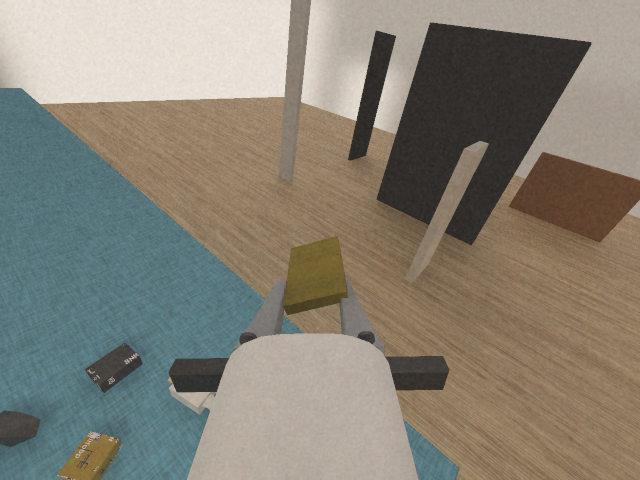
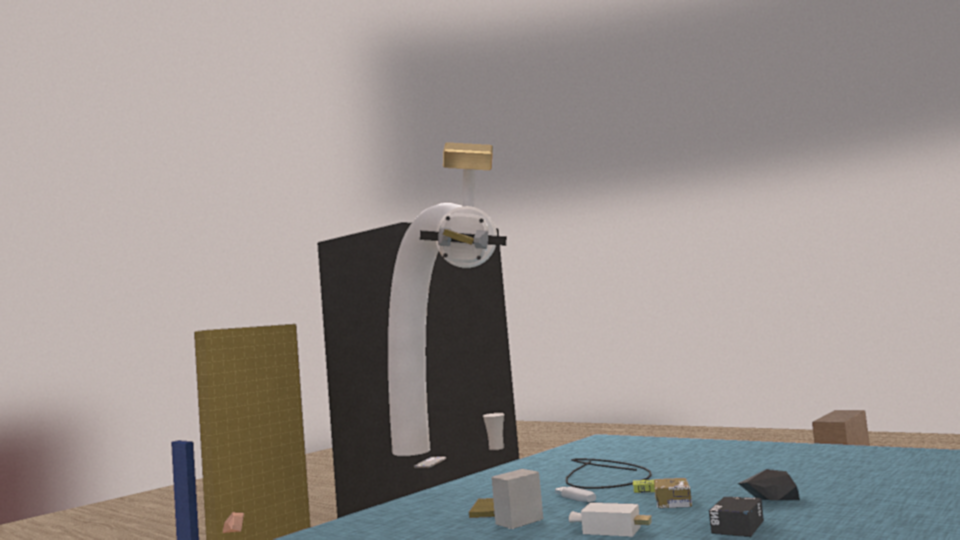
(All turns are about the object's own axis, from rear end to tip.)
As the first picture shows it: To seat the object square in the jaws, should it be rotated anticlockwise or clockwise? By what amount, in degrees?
clockwise, 15.5°
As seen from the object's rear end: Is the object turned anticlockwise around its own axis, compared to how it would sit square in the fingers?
yes
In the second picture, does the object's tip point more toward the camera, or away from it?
toward
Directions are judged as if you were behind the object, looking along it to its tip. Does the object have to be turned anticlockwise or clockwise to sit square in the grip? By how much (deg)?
clockwise, 15.5°
